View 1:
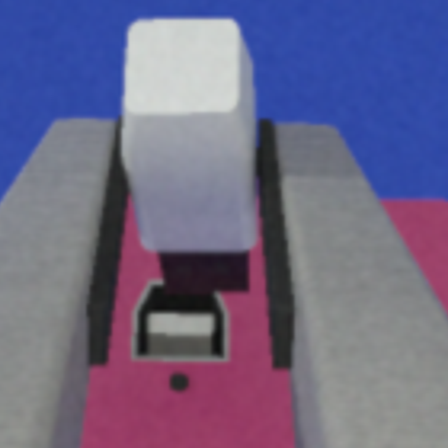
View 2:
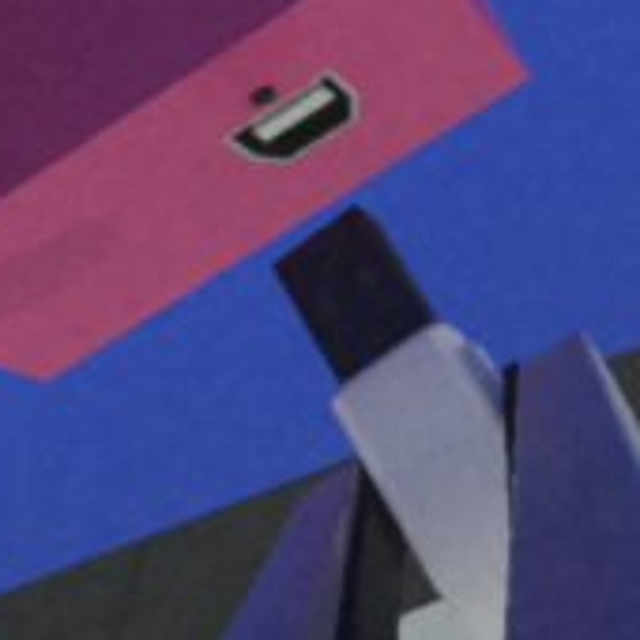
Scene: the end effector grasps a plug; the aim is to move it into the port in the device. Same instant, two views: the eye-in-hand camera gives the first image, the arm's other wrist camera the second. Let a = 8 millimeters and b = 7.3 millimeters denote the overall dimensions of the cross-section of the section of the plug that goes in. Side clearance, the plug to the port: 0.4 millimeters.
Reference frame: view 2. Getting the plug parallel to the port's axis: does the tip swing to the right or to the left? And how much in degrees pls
Right, 4°

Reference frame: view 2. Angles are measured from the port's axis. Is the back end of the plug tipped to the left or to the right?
right

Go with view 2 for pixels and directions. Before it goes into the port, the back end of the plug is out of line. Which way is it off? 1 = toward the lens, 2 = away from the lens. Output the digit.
1

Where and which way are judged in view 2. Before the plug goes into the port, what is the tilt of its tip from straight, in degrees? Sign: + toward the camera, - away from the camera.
-4°

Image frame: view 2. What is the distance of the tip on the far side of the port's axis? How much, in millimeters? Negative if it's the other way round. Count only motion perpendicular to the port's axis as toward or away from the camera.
+2.4

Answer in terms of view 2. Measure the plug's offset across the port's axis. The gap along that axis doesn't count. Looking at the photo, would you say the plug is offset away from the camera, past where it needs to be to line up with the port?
Yes
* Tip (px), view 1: [207, 260]
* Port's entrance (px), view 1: [180, 320]
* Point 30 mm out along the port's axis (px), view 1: [182, 158]
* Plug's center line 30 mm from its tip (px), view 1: [186, 94]
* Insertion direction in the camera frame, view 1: [-0.03, 0.56, 0.83]
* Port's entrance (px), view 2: [299, 123]
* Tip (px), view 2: [331, 246]
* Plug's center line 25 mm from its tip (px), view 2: [492, 517]
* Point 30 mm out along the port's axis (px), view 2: [472, 462]
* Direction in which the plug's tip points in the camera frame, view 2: [-0.49, -0.81, 0.33]
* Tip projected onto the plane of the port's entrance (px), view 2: [281, 147]
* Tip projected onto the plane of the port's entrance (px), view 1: [206, 304]
